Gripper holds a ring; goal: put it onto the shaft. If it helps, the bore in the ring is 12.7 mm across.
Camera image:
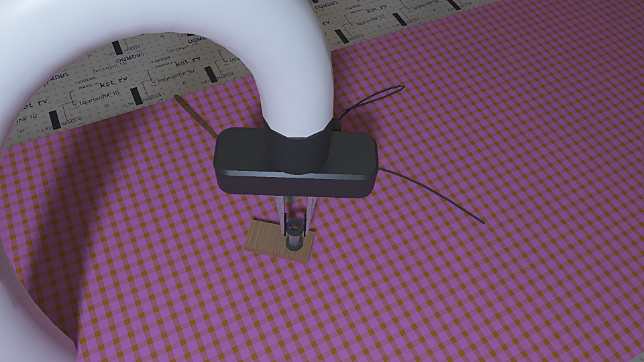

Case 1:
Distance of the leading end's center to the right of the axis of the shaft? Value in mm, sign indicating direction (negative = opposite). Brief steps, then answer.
Leading end at (295, 228), shaft at (294, 231)
Gap along the axis ≈ 4.7 mm
Pushed straight on, it lands at (295, 230)
Its miss has a component of 0.3 px to the right
Scale that way ≈ 0.9 px/mm
Offset = 0.3 / 0.9 = 0.3 mm
Answer: 0.3
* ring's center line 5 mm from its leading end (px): (295, 226)
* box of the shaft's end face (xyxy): [289, 226, 300, 235]
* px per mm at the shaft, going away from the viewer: 0.8
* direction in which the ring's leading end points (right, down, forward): [-0.06, 0.56, 0.83]
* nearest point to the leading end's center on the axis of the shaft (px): (294, 229)
